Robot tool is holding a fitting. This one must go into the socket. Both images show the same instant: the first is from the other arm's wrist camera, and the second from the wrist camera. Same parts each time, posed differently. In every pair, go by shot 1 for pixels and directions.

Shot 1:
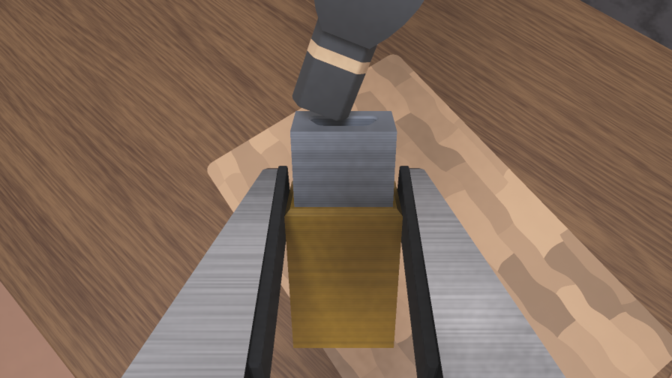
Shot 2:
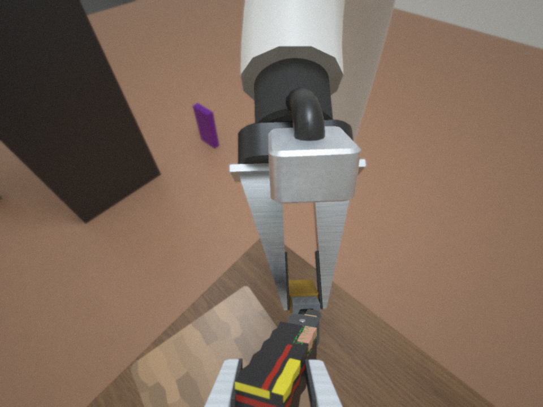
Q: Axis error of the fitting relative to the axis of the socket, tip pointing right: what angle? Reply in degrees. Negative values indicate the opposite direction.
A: -20.5

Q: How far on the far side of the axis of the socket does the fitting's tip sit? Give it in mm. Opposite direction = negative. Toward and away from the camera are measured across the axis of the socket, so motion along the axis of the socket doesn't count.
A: -0.8

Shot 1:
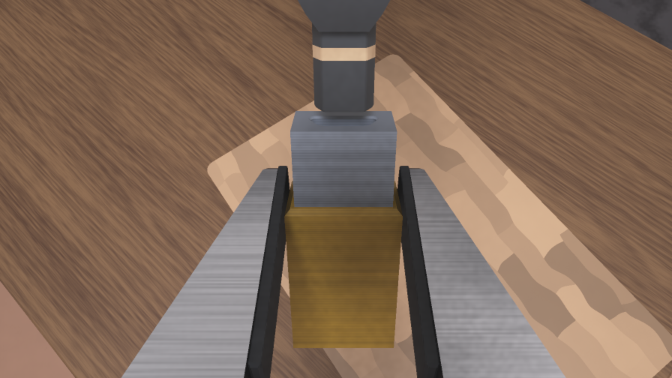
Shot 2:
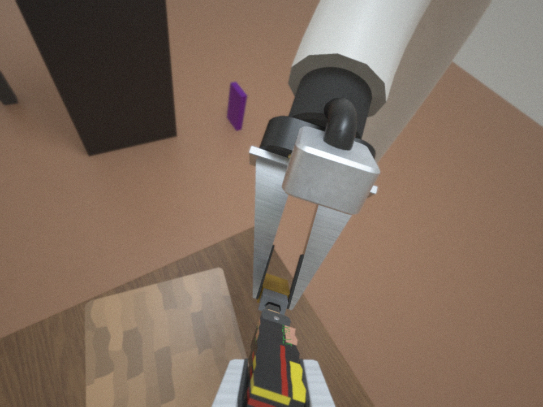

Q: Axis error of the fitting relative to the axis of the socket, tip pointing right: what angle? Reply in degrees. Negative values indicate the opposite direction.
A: 0.1

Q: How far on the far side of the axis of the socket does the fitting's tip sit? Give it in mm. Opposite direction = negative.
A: -0.1

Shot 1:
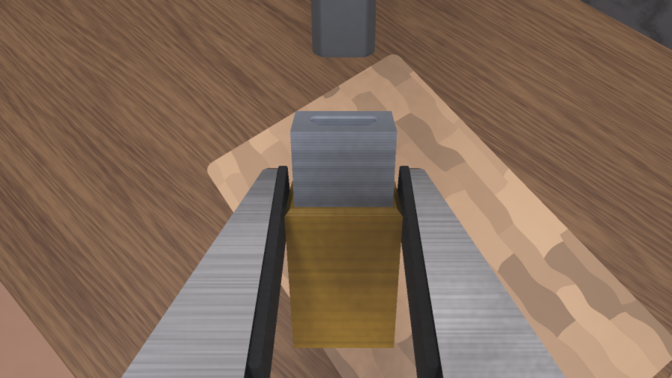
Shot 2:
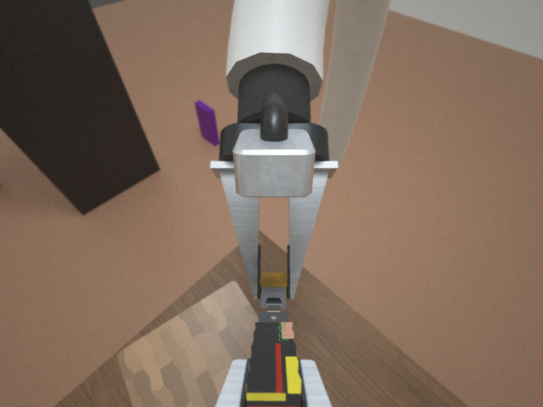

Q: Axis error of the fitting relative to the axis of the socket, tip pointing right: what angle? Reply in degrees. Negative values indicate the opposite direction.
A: 0.0

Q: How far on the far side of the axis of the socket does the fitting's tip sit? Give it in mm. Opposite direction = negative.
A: 0.0

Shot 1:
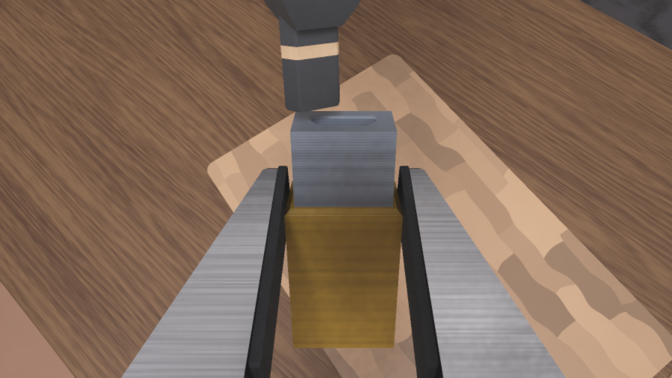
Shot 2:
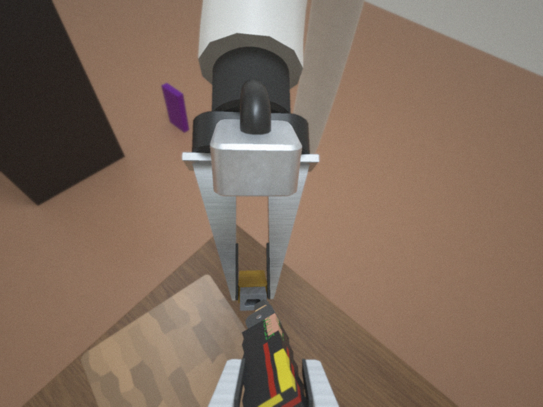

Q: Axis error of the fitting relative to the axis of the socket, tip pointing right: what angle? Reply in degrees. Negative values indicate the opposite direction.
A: 1.0

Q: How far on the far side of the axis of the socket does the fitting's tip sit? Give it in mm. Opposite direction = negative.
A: -0.2
